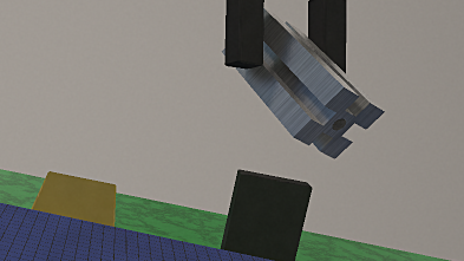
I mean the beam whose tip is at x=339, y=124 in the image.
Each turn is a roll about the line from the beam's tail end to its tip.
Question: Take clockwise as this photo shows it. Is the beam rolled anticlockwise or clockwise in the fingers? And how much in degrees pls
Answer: Clockwise, 18 deg

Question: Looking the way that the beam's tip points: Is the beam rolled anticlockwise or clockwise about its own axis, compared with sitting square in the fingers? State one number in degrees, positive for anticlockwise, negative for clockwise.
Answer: 18

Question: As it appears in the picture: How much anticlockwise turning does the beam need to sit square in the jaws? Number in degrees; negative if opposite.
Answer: 18

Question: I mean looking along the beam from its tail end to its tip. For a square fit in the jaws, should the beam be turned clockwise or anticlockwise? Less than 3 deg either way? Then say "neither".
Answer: Clockwise

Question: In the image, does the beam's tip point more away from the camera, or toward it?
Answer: Toward
